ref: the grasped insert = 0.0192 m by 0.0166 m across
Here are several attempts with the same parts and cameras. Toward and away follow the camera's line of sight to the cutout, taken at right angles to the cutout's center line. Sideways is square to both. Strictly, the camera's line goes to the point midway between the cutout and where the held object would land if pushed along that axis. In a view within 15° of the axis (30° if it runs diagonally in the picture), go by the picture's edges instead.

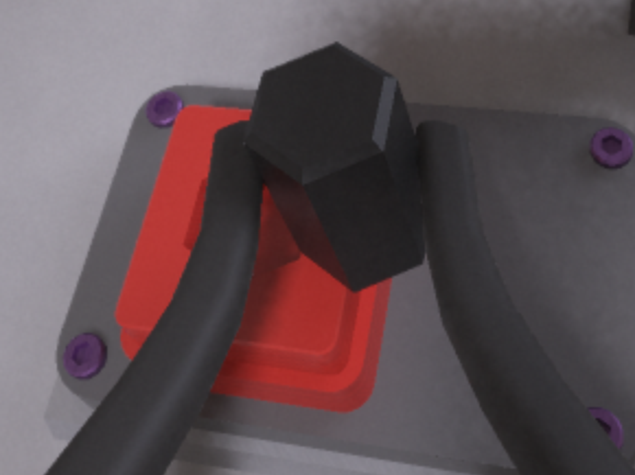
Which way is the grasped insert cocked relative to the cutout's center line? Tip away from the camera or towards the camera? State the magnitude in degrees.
3 degrees towards

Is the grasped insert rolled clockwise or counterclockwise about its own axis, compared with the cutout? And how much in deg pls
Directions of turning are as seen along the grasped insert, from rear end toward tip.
0 degrees

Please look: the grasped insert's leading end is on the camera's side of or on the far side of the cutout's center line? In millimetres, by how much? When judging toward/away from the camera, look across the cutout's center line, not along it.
10 mm to the camera's side

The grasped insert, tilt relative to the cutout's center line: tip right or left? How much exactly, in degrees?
0 degrees

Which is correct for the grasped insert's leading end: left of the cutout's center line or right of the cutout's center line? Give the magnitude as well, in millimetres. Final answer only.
14 mm right

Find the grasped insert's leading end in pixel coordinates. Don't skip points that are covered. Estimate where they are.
[369, 228]

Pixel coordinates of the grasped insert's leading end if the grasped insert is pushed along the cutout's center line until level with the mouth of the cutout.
[370, 229]

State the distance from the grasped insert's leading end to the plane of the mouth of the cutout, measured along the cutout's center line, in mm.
1

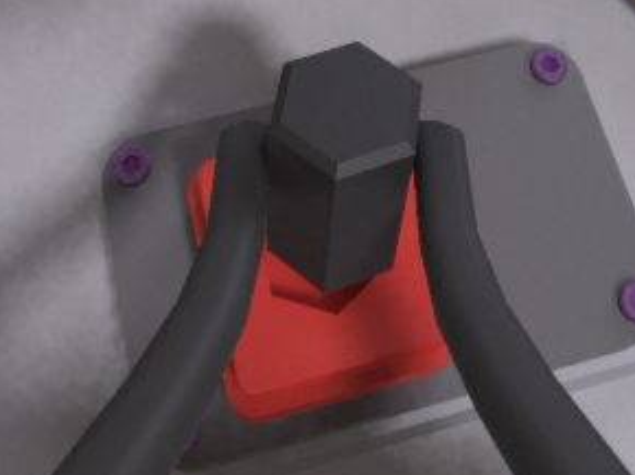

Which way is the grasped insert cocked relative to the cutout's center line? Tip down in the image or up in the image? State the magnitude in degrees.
13 degrees down

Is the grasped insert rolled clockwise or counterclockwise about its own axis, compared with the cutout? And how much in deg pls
23 degrees clockwise

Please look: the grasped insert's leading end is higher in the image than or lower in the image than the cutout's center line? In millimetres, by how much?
1 mm lower

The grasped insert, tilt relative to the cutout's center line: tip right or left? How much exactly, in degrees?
1 degree left

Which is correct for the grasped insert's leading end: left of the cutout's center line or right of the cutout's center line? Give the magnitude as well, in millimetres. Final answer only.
2 mm right

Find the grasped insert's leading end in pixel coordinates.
[334, 230]

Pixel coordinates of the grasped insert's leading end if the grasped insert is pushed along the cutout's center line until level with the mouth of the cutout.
[331, 254]

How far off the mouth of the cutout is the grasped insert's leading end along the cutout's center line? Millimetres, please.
Hard to tell when looking along the axis: roughly 7 to 25 mm. A side view would help.

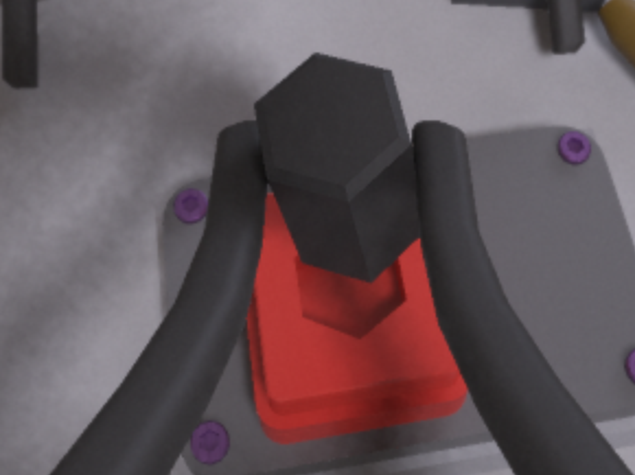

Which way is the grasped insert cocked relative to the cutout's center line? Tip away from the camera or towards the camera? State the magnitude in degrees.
2 degrees away

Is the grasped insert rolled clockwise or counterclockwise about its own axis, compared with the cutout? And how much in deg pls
3 degrees counterclockwise

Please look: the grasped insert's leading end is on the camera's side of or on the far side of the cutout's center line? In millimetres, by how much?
4 mm to the camera's side

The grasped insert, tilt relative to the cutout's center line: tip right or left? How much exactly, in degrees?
6 degrees right

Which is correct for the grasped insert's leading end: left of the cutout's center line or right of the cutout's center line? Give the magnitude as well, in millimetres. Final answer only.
1 mm right

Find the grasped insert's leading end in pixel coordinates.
[356, 217]

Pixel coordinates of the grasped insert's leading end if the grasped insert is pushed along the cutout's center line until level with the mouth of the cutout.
[354, 304]

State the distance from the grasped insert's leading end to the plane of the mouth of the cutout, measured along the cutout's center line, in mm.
34

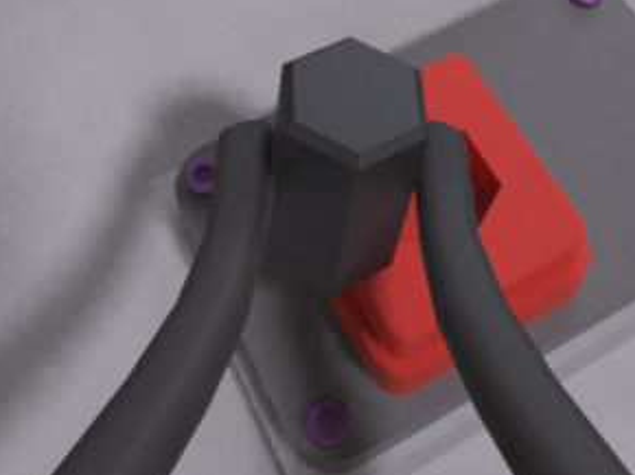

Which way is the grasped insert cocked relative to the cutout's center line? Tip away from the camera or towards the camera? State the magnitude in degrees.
10 degrees towards

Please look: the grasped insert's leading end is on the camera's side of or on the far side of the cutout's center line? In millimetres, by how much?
10 mm to the camera's side

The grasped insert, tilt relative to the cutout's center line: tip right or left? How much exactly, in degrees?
6 degrees left

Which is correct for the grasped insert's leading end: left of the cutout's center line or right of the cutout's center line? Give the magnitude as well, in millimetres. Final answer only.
14 mm left

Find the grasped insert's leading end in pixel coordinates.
[325, 235]

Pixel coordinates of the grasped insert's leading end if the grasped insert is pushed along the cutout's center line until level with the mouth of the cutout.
[326, 243]

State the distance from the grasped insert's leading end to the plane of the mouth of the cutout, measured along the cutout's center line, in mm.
3

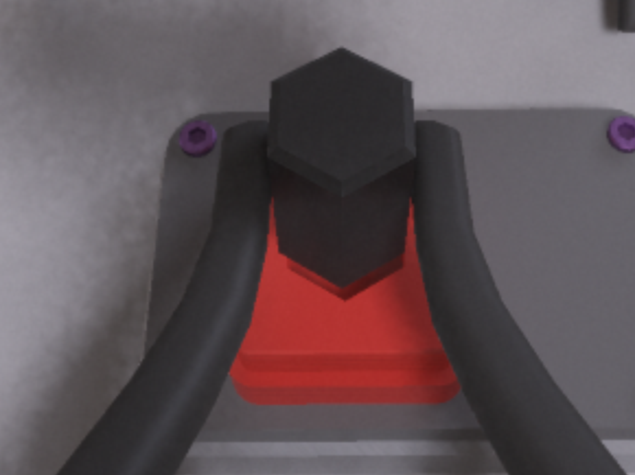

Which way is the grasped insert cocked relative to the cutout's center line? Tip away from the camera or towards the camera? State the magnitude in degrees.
0 degrees

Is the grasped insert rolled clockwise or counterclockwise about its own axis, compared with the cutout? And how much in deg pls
0 degrees

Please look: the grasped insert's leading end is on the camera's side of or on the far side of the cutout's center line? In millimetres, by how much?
3 mm to the camera's side

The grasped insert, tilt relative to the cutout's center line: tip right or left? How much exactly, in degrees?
1 degree left

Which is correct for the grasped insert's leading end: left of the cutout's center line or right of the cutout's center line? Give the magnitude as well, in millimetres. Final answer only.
0 mm

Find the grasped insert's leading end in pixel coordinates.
[341, 221]

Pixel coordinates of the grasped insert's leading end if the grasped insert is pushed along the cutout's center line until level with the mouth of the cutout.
[343, 257]

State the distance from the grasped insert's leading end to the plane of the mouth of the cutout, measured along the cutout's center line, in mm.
13

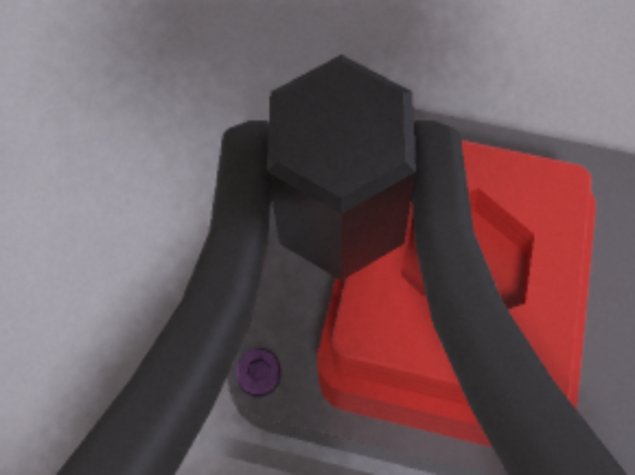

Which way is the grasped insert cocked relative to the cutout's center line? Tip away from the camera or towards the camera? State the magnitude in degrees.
6 degrees away

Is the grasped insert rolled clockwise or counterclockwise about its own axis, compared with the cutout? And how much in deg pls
13 degrees counterclockwise

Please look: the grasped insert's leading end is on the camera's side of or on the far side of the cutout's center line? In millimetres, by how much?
3 mm to the far side

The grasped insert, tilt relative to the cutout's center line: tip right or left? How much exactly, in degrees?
1 degree left

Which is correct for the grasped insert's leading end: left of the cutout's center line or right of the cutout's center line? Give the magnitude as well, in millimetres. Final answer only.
18 mm left

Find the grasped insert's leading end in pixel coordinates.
[341, 211]

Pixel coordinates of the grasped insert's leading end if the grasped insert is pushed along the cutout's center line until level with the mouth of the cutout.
[341, 218]

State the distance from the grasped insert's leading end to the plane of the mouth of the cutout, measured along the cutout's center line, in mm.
3

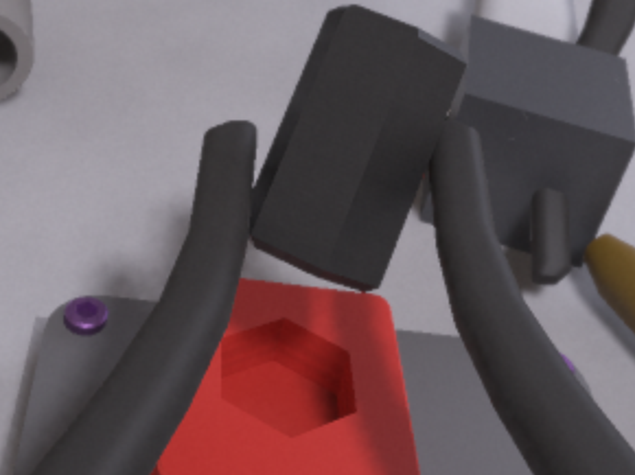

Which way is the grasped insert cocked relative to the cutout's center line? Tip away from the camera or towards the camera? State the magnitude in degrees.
33 degrees towards

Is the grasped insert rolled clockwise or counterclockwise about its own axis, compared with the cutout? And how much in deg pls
2 degrees clockwise

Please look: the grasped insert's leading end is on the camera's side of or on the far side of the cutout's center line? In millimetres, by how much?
0 mm

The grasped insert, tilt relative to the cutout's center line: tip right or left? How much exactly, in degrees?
7 degrees left

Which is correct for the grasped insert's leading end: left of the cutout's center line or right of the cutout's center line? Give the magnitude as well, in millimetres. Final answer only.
2 mm left

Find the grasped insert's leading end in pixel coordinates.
[303, 263]

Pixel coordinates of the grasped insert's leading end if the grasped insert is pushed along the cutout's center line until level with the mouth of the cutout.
[274, 372]

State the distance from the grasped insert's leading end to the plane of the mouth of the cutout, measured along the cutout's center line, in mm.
17

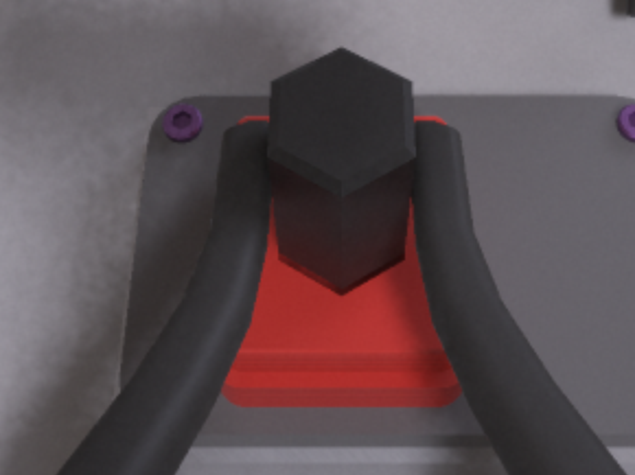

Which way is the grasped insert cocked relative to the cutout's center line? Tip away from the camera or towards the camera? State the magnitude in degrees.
0 degrees

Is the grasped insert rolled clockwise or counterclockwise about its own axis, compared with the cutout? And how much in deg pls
0 degrees

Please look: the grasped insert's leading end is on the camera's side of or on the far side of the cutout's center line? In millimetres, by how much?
0 mm

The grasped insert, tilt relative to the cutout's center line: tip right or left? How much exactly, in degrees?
0 degrees

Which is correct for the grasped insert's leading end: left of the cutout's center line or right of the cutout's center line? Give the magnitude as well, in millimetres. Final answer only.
0 mm

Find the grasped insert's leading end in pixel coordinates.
[341, 221]

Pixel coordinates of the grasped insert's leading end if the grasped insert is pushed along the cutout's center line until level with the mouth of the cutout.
[341, 225]

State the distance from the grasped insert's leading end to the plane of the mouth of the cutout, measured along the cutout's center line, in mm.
1
